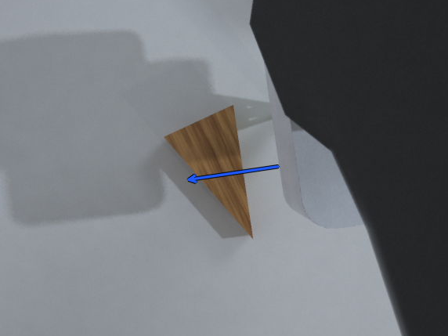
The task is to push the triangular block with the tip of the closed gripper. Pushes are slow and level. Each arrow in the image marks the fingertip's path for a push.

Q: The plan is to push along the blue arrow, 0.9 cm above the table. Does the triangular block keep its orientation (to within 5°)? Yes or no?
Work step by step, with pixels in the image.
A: The push goes from (278, 166) to (188, 179).
In the image, it goes mostly left.
The center of mass is at (216, 160).
The push's line passes below the center of mass.
Pushing left, below the center of mass, turns it clockwise.
Answer: No
